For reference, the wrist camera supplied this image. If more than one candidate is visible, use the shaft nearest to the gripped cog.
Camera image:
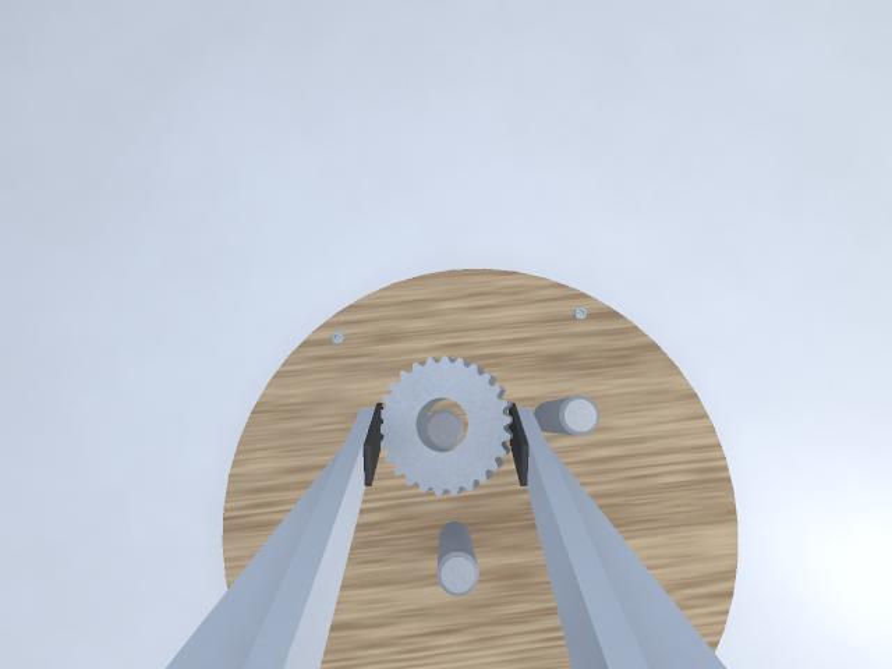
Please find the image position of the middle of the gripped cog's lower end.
(450, 424)
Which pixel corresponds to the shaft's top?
(443, 429)
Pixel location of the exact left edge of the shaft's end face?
(427, 429)
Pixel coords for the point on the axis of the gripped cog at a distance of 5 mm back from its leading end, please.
(445, 424)
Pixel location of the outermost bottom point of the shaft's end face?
(443, 445)
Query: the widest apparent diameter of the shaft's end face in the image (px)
33
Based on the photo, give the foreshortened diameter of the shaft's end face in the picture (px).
32
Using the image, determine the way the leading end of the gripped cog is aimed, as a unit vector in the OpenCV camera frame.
[0.24, 0.15, 0.96]
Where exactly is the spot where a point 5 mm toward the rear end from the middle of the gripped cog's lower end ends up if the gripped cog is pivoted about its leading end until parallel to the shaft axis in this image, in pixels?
(450, 424)
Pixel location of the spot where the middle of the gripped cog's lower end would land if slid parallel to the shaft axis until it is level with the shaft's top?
(450, 424)
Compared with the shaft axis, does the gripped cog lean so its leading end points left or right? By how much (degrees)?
13.9° right
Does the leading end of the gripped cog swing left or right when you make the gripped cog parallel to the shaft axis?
Left
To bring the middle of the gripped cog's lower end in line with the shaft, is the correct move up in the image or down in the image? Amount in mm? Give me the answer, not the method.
1.4 mm down
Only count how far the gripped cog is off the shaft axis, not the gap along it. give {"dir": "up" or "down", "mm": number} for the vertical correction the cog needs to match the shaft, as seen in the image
{"dir": "down", "mm": 1.4}
